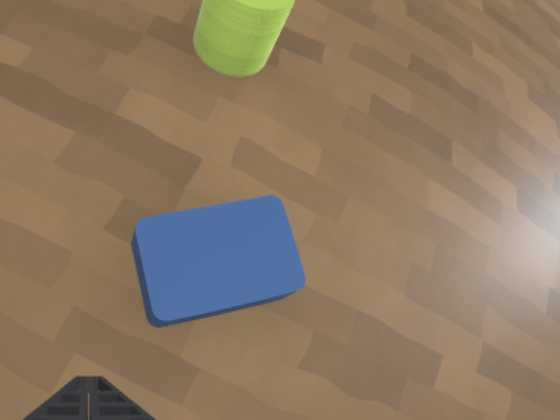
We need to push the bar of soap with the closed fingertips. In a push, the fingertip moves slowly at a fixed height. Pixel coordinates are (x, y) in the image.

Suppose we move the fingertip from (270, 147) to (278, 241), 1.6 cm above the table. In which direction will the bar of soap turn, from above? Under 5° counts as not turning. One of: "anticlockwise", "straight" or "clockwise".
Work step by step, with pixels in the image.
In the image, it goes mostly down.
The center of mass is at (217, 261).
The push's line passes right of the center of mass.
Pushing down, right of the center of mass, turns it clockwise.
Answer: clockwise
